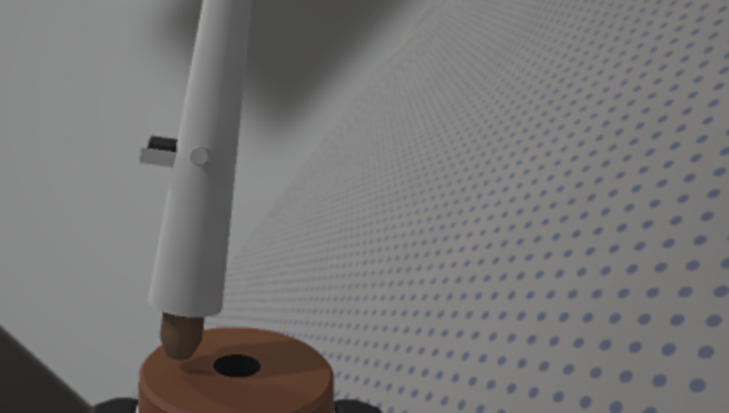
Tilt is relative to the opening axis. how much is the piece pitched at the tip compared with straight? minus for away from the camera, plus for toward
+4°
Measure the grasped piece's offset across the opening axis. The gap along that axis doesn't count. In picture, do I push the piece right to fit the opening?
Yes
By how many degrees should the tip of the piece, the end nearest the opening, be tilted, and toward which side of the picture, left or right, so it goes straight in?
7° to the right
